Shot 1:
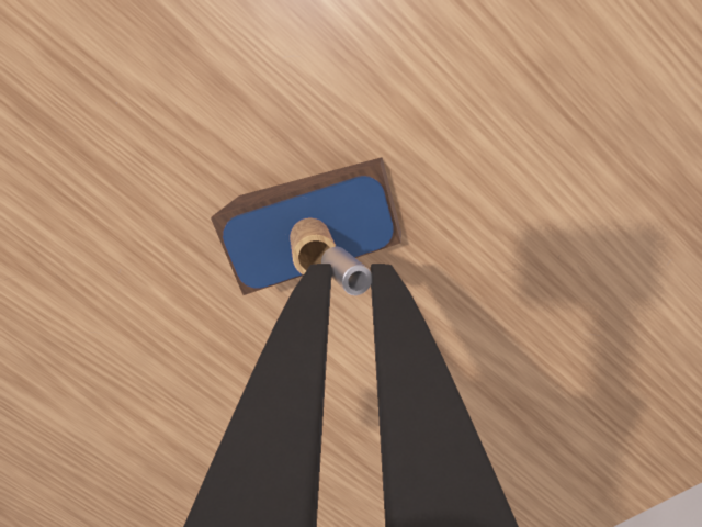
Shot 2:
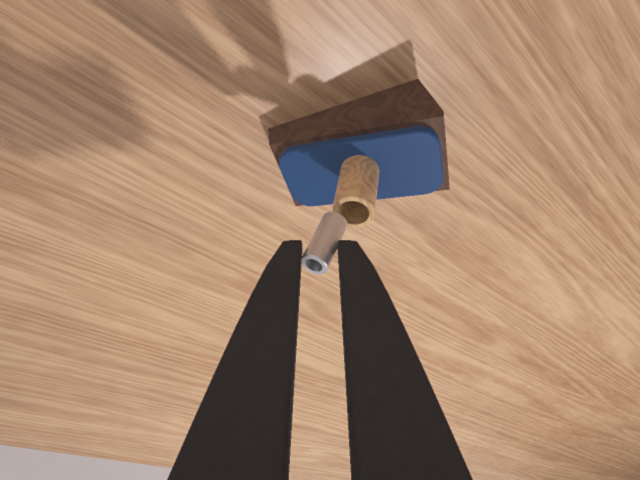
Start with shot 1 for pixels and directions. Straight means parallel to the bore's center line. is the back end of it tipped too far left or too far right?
right

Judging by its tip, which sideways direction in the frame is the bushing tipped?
Left

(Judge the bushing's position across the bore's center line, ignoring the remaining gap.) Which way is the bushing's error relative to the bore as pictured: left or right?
Right

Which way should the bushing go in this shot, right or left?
It should go left.
